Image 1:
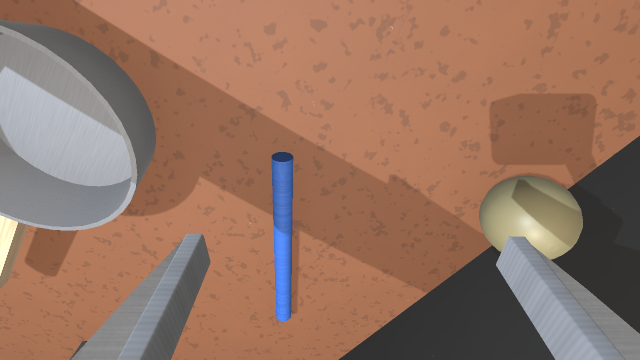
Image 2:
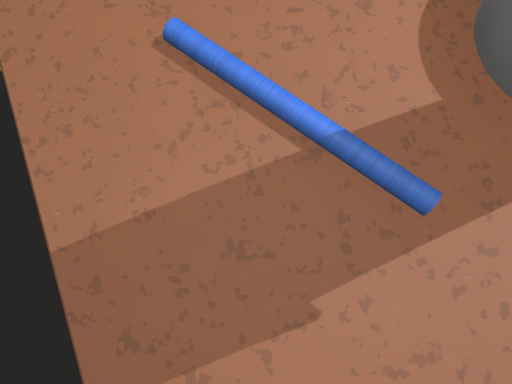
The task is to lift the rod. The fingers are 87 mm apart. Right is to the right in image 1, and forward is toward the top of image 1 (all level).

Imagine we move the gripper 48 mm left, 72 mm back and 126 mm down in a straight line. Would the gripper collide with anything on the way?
No
